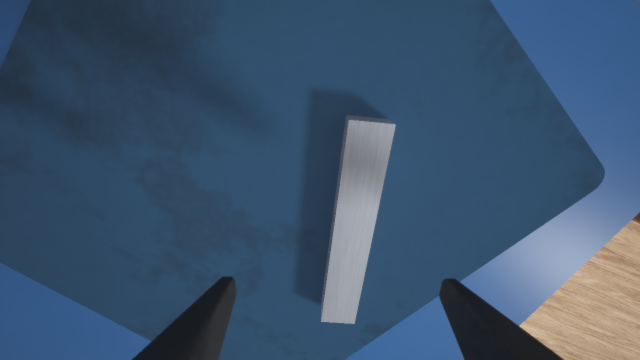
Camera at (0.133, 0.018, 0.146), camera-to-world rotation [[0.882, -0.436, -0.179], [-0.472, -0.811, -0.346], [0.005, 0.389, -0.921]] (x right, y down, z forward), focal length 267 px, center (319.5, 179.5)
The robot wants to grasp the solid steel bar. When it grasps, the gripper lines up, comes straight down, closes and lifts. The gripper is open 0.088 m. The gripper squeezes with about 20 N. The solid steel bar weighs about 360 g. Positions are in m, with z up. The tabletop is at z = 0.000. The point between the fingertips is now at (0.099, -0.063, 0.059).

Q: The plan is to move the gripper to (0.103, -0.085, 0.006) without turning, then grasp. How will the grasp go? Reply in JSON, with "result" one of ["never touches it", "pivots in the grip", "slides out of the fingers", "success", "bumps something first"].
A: {"result": "success"}

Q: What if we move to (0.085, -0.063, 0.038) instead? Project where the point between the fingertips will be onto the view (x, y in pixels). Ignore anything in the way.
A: (311, 265)

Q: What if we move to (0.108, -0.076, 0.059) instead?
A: (371, 299)

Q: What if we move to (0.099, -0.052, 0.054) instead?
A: (326, 261)

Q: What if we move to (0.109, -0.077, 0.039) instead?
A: (365, 267)

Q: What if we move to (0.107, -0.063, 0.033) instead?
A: (348, 243)

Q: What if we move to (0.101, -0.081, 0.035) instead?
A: (353, 273)
